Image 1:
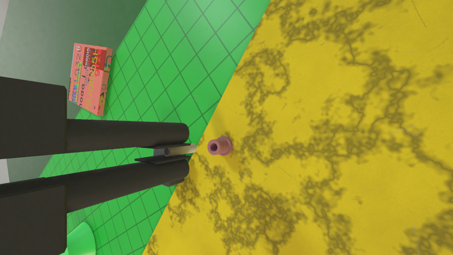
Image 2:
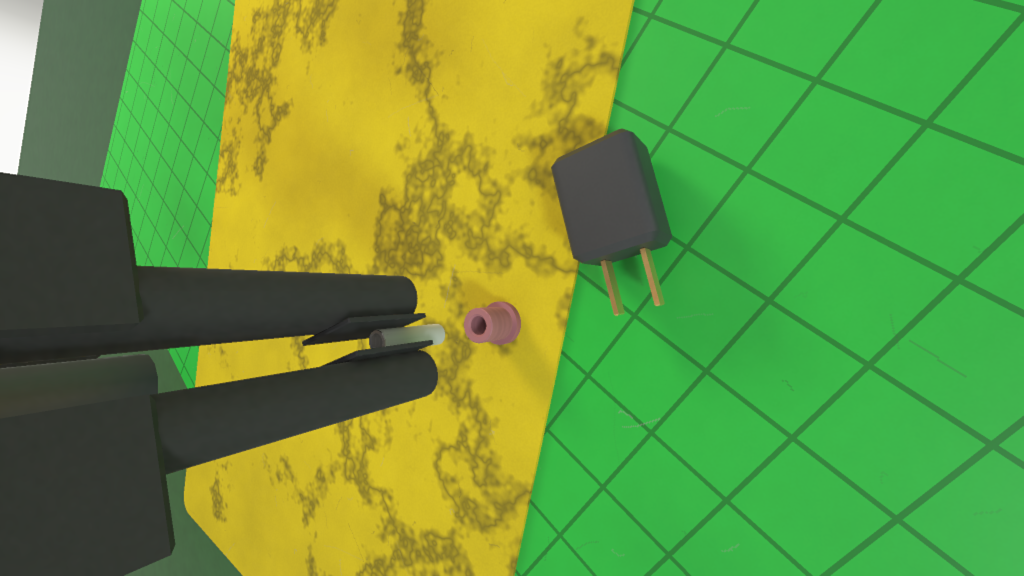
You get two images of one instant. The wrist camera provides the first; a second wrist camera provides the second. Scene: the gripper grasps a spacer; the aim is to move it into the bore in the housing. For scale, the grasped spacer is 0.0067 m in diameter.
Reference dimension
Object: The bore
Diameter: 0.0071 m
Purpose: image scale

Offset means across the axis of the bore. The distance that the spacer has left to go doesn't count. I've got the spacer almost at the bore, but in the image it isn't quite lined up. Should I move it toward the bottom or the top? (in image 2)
top
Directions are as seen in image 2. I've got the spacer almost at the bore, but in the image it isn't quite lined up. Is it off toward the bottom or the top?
bottom
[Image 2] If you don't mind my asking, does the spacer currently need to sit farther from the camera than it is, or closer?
farther
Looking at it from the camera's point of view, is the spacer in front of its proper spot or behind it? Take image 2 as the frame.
front
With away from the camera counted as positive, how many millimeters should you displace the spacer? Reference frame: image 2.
1.2 mm
